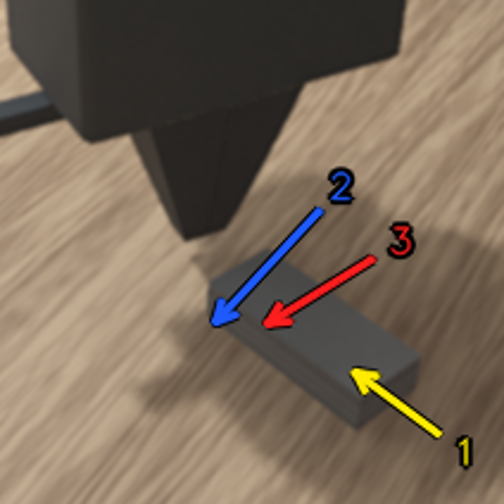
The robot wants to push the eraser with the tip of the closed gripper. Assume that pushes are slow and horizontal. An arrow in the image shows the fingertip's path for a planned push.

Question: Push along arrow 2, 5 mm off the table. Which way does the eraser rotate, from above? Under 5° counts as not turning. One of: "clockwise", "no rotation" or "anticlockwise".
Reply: anticlockwise
